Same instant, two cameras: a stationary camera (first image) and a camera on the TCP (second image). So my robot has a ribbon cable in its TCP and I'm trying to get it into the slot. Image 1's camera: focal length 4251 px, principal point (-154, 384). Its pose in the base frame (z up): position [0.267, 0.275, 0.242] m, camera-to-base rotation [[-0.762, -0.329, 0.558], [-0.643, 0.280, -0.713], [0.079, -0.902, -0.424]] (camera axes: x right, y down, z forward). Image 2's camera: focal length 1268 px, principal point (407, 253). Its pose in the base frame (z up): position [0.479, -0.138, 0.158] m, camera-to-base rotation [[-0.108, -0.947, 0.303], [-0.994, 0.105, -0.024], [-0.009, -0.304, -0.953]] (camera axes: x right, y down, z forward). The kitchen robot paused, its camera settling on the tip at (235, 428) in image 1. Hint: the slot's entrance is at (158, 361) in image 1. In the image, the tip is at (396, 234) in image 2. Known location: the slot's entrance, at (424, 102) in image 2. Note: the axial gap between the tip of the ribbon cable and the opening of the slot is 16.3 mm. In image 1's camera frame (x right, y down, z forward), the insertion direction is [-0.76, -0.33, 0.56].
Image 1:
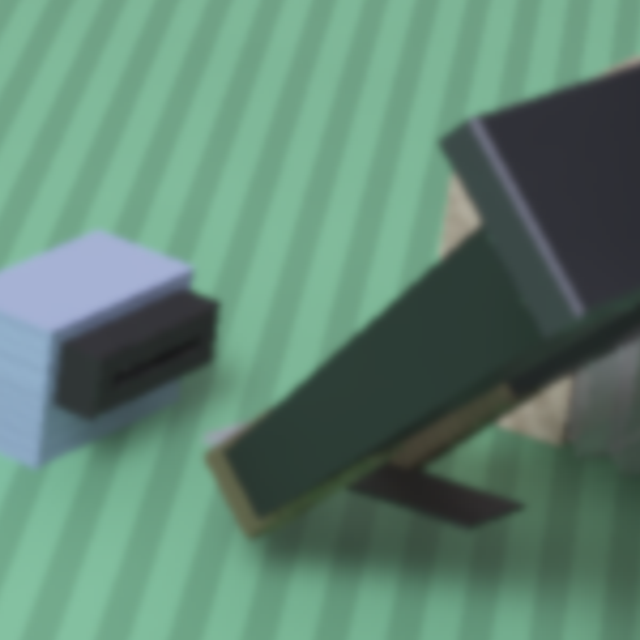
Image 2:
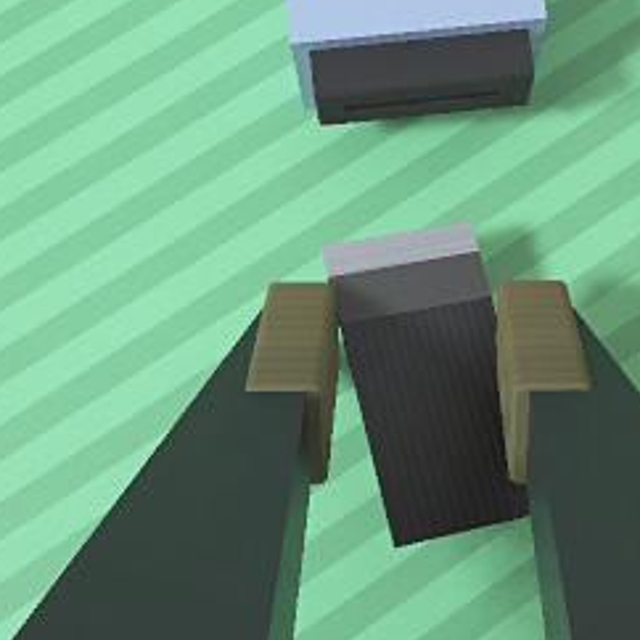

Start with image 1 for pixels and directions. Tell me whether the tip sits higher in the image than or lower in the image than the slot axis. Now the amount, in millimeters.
lower, 4.3 mm

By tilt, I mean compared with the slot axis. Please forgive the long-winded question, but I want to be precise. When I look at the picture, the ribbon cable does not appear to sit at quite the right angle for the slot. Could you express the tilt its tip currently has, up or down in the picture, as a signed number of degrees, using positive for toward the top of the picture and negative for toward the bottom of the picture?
-3°

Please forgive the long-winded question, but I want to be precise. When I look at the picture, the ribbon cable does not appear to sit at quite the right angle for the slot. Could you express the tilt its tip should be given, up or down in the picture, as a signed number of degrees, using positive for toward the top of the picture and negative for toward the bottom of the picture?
+3°

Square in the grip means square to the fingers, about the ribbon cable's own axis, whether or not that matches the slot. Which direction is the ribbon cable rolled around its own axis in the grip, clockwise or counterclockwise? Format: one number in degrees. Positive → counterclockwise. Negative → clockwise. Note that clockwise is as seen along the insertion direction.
-13

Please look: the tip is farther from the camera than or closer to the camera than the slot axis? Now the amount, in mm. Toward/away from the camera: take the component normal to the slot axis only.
closer, 3.7 mm

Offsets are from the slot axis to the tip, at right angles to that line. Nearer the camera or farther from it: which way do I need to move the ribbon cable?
Farther from it.

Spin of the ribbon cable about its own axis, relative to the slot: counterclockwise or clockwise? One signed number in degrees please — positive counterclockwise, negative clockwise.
-13

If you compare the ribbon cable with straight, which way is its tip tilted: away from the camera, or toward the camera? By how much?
Toward the camera, 7 degrees

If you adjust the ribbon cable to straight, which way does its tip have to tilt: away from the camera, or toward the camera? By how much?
Away from the camera, 7 degrees
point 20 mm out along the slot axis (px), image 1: (284, 412)
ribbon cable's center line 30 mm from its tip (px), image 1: (449, 501)
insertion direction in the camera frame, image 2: [-0.11, -0.95, 0.30]
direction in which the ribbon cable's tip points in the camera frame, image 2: [-0.25, -0.93, 0.29]
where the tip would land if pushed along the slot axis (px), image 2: (382, 112)
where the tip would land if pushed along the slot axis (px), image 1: (132, 386)
